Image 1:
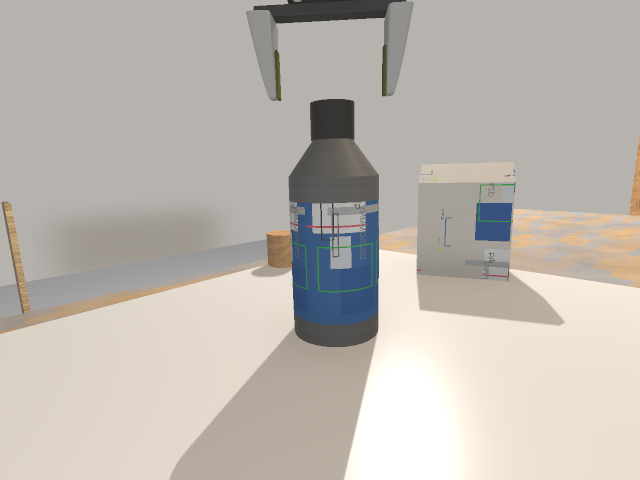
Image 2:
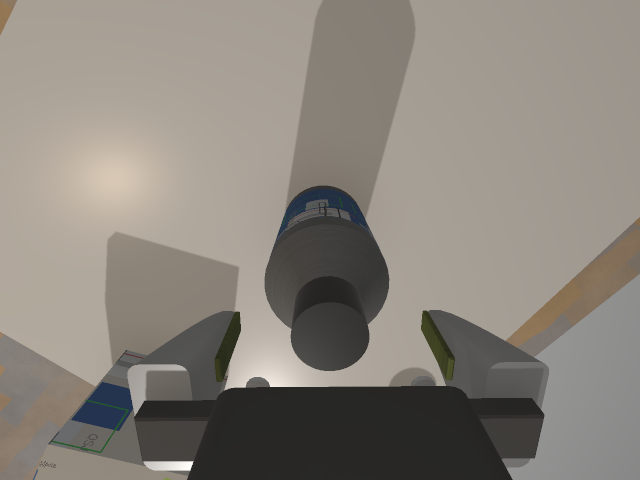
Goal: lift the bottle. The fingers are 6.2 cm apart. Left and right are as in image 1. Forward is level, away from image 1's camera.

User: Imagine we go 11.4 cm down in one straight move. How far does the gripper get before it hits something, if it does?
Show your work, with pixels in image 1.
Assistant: Path of the gripper's tip: (331, 97) to (334, 277)
Height above the table: 15.2 cm to 3.9 cm
After 4.8 cm, the body of the gripper hits the bottle at (350, 101).
Answer: About 4.8 cm
